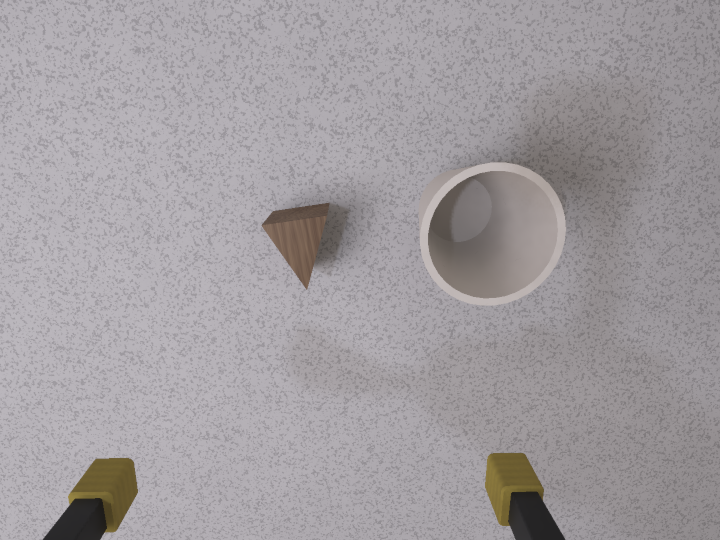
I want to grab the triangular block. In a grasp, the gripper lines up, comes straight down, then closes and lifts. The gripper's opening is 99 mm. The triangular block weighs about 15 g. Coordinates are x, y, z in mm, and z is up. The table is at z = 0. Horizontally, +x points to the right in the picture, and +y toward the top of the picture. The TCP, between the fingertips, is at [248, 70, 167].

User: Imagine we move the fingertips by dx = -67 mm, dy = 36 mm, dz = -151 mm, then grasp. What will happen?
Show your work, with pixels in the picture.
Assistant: Open fingertips: [113, 236] and [296, 236]
Their height above the table: 17 mm
Way in: a finger hits the triangular block at [304, 248].
Answer: A finger hits the triangular block on the way in.

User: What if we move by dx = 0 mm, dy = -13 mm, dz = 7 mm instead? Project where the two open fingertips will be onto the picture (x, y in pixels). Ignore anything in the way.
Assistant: [131, 532] and [489, 526]

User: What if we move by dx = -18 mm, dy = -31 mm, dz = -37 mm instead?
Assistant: [138, 480] and [407, 476]

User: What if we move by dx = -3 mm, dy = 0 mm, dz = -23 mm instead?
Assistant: [155, 428] and [457, 424]
